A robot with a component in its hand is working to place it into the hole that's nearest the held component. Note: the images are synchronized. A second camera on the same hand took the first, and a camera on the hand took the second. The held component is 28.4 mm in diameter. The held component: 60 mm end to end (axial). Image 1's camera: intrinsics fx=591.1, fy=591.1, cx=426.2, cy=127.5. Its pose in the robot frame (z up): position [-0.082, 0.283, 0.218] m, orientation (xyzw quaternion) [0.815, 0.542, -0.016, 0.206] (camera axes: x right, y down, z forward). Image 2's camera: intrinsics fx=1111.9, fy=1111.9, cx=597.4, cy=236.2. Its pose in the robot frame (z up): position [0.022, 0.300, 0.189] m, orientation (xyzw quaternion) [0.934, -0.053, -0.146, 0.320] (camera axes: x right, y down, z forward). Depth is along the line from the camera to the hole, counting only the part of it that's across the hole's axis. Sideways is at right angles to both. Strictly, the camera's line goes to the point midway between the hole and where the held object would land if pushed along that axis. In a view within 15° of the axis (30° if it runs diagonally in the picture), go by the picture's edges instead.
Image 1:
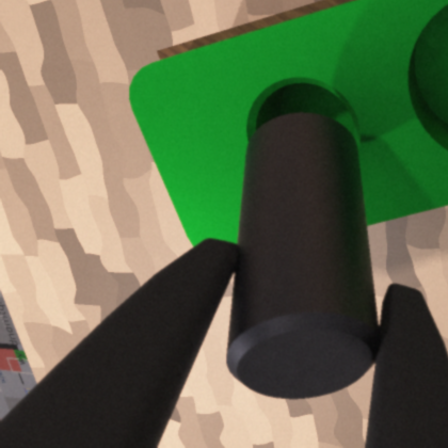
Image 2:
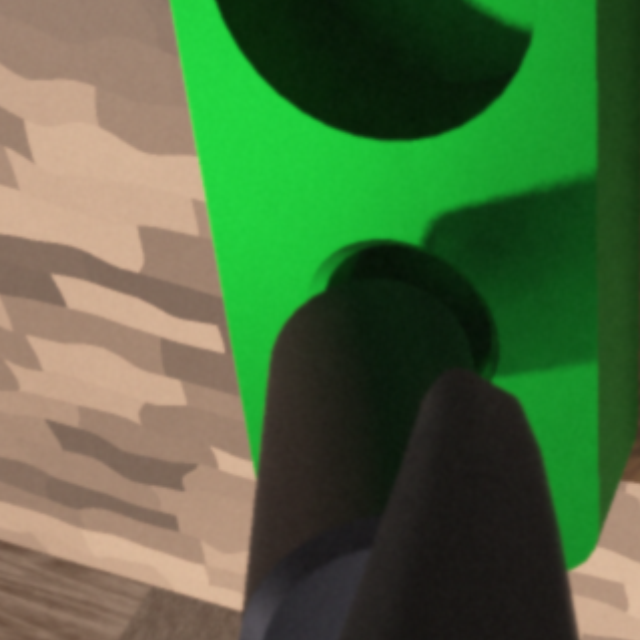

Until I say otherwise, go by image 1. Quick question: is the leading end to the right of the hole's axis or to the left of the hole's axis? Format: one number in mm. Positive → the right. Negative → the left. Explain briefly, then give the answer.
Leading end at (303, 150), hole at (303, 133)
Gap along the axis ≈ 13.7 mm
Pushed straight in, it lands at (315, 136)
Its miss has a component of 11.8 px to the right
Scale that way ≈ 3.49 px/mm
Offset = 11.8 / 3.49 = 3.4 mm
=> +3.4
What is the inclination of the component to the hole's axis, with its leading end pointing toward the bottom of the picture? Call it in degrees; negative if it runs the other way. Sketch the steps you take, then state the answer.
Leading end at (303, 150)
50 mm back along its center line: (305, 319)
If it were straight, that would be at (233, 236)
The difference has a component of 97.0 px toward the bottom of the picture
At about 4.76 px/mm, that's 97.0 / 4.76 = 20.4 mm
Its tail end leans asin(20.4 / 50) = 24° that way, so its leading end points toward the top of the picture
=> -24
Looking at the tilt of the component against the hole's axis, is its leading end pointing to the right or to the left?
left
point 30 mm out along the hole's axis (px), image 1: (271, 169)
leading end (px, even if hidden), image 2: (371, 363)
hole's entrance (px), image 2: (401, 332)
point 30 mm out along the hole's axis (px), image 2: (311, 446)
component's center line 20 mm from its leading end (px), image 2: (376, 435)
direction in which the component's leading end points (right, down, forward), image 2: [-0.22, -0.36, 0.91]
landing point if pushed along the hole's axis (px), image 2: (408, 316)
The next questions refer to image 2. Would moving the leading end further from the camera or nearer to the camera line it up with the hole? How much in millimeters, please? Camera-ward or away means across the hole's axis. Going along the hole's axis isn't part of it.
3.4 mm further
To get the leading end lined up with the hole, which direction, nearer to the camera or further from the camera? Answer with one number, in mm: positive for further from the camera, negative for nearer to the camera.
+3.4
